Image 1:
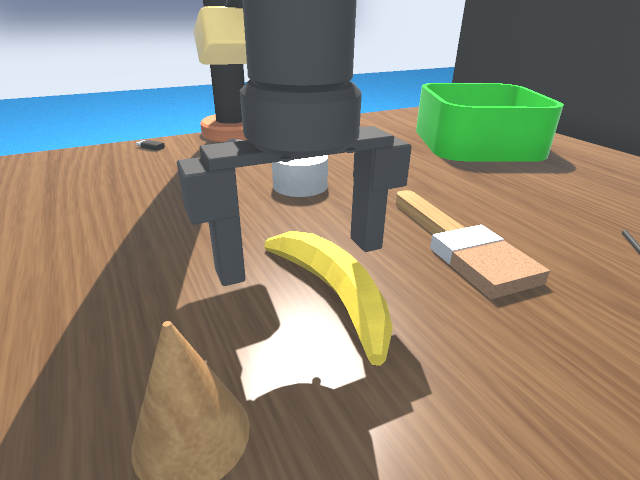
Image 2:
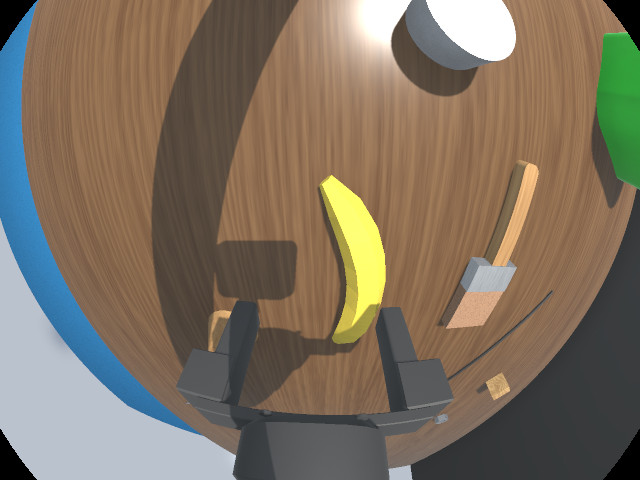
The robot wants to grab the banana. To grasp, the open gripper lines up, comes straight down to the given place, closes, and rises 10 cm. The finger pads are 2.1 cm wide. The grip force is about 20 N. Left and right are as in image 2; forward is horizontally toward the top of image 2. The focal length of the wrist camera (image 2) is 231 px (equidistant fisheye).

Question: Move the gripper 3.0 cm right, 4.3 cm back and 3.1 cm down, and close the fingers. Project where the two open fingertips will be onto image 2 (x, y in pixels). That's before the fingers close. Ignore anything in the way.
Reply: (309, 325) and (396, 325)

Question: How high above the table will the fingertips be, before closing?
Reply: 0.7 cm

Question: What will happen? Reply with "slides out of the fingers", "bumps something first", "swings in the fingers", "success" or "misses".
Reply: success

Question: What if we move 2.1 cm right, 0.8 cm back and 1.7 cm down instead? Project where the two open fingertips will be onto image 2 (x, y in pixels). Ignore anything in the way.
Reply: (293, 306) and (399, 308)

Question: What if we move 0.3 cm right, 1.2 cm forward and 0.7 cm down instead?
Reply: (262, 293) and (382, 298)

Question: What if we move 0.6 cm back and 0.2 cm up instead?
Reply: (259, 321) and (376, 326)

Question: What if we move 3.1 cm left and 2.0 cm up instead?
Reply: (204, 331) and (329, 344)
